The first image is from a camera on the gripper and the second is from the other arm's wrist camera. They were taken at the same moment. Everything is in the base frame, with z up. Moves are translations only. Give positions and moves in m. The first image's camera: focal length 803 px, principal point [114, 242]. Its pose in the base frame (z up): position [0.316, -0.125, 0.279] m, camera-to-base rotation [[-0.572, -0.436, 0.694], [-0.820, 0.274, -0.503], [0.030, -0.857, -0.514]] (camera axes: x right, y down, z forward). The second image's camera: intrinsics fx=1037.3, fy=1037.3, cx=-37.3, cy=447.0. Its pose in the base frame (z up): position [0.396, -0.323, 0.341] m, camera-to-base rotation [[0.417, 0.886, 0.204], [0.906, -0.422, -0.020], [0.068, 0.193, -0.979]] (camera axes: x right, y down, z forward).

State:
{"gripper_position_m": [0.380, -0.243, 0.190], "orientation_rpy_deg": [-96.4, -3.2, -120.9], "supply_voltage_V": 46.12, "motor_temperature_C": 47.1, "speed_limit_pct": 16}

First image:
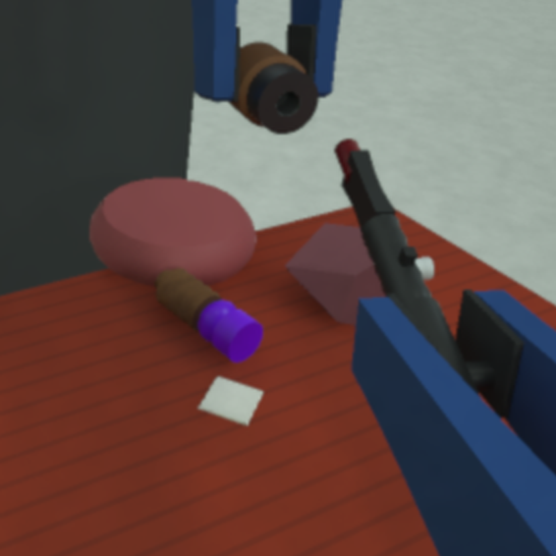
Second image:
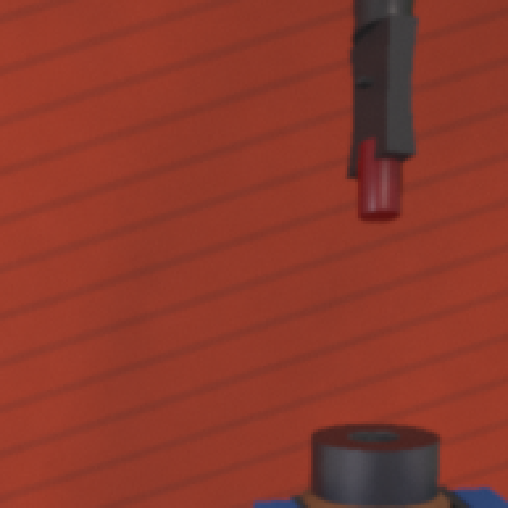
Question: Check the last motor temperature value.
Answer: 47.1 C
